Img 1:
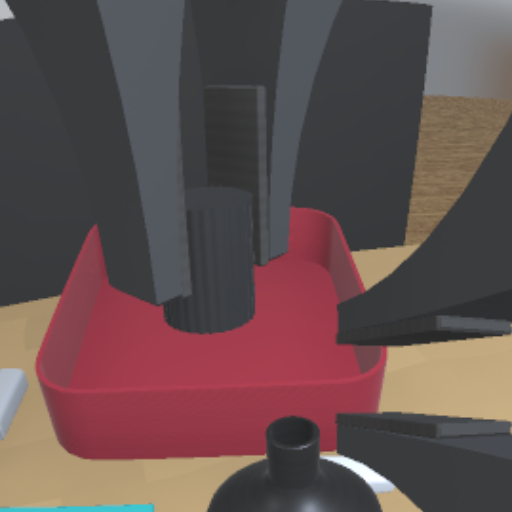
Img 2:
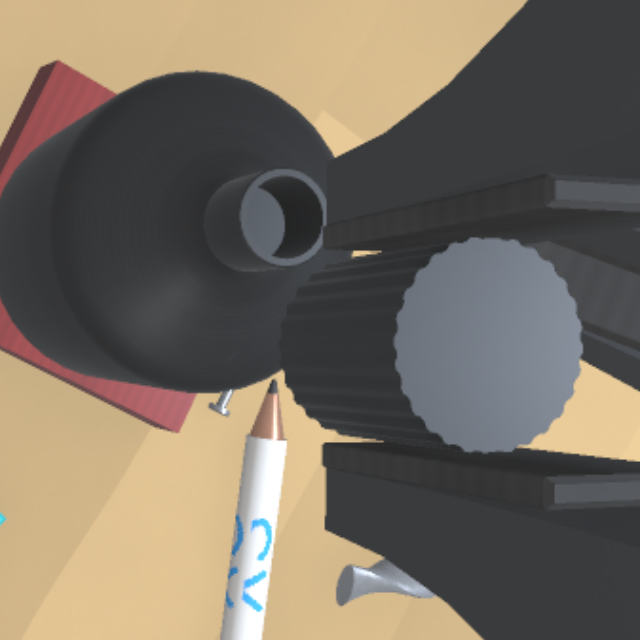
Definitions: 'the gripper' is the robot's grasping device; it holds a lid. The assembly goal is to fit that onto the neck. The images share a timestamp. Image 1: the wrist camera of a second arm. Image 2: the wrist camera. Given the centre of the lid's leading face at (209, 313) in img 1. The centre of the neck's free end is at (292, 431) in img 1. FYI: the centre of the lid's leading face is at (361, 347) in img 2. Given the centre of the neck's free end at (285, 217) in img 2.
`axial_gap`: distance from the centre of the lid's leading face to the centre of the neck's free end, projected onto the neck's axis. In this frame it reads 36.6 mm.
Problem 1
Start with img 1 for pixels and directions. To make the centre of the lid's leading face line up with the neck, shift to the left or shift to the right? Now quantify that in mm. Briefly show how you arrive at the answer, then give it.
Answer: Leading end at (209, 313), neck at (292, 431)
Gap along the axis ≈ 36.6 mm
Pushed straight on, it lands at (224, 452)
Its miss has a component of 69.7 px to the left
Scale that way ≈ 4.19 px/mm
Offset = 69.7 / 4.19 = 16.6 mm
Final answer: Right, 16.6 mm

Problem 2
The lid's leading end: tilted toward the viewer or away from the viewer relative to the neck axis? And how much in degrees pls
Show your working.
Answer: If it were straight, the lid would be seen about 64° from end-on
It's seen about 65° from end-on
Its rear end leans 65 - 64 = 1° away from the viewer, so its leading end points toward the viewer
Final answer: Toward, 1°

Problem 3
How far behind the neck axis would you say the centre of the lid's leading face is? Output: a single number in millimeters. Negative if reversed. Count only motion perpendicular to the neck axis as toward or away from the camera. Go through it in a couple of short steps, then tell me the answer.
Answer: Img 1: leading end at (209, 313), neck at (292, 431)
Img 2: leading end at (361, 347), neck at (285, 217)
Let g be the gap along the axis, d the offset away from img 1's camera, and s the offset to the right in img 1
s ≈ -16.6 mm
In img 1 it looks 24.0 mm out along the axis: 0.79 g + 0.62 d + 0.05 s = 24.0
In img 2 it looks 14.4 mm across the axis (down is positive): -0.84 d - 0.54 s = 14.4
Solving: g = 36.5 mm, d = -6.5 mm
Final answer: -6.5

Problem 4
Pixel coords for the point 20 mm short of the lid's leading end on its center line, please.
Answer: (203, 217)

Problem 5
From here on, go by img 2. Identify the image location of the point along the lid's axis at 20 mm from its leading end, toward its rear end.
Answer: (466, 345)

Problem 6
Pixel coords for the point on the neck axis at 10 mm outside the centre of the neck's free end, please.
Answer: (317, 210)

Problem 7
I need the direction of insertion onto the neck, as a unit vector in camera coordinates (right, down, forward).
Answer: [-0.34, -0.03, 0.94]

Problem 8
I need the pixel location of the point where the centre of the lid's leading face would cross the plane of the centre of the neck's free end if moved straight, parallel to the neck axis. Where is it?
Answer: (233, 342)

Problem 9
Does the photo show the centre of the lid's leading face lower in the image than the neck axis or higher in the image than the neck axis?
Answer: Lower

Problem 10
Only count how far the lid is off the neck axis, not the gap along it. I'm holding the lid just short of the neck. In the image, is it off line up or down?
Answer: down
